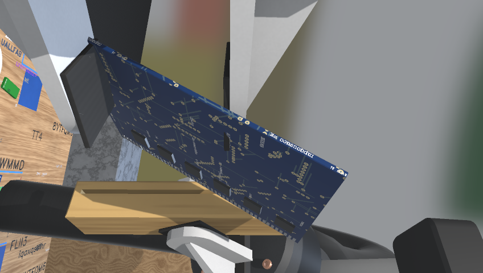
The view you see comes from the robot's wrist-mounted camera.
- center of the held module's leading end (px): x=203, y=184
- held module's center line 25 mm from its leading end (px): x=198, y=159
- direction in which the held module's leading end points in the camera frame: [-0.02, 0.51, 0.86]
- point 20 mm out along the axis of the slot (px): x=177, y=169
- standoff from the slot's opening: 3.8 mm
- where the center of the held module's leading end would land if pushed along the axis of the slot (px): x=204, y=188

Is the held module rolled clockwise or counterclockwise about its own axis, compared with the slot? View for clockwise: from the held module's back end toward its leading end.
clockwise

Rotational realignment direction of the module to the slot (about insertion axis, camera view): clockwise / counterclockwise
counterclockwise

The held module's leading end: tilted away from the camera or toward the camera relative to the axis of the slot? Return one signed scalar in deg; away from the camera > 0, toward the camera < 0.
6

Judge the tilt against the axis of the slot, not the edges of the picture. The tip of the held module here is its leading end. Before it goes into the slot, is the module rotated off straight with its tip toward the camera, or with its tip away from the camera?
It's rotated with its tip away from the camera.

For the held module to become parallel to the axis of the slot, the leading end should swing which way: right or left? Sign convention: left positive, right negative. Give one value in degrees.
0

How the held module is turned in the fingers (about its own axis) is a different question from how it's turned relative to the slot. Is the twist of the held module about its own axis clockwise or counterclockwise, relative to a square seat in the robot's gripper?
clockwise
